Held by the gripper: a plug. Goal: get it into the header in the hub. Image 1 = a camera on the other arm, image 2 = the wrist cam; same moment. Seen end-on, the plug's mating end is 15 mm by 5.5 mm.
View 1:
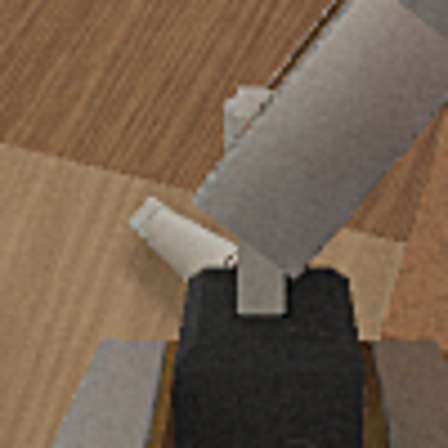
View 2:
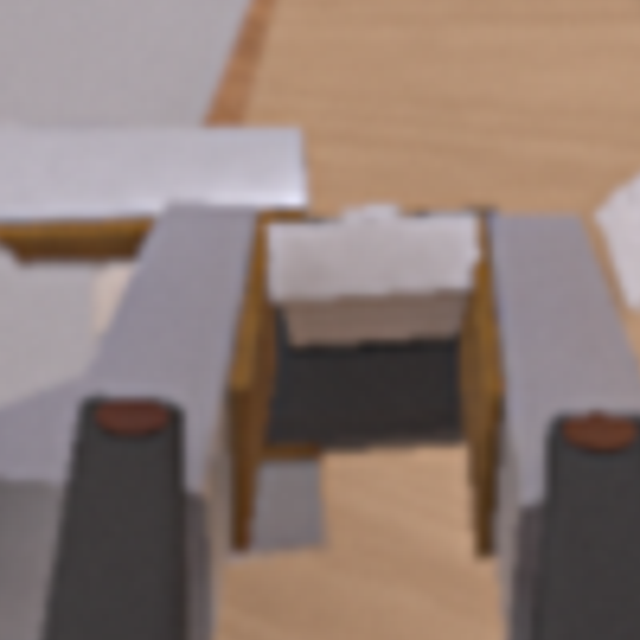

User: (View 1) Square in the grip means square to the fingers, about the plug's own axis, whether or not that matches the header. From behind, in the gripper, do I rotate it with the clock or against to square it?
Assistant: with

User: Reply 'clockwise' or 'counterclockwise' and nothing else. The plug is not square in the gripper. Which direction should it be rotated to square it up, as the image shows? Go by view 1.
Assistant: clockwise

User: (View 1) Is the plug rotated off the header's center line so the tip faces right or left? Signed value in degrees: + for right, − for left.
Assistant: 0

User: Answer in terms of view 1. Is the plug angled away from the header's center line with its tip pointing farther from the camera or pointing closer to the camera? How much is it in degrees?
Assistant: 0 degrees
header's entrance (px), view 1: (263, 294)
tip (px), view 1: (261, 293)
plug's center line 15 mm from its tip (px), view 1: (261, 175)
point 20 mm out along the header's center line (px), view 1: (262, 135)
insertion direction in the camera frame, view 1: [0.00, 0.97, 0.23]
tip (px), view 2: (372, 311)
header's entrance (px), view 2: (372, 313)
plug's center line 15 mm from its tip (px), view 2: (373, 278)
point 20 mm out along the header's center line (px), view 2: (373, 269)
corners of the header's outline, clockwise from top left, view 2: (284, 285), (455, 275), (460, 341), (288, 352)
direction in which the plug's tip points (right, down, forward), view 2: [-0.01, 0.42, 0.91]
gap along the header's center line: 0.2 mm
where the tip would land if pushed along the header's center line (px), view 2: (372, 311)
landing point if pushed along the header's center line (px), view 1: (261, 294)
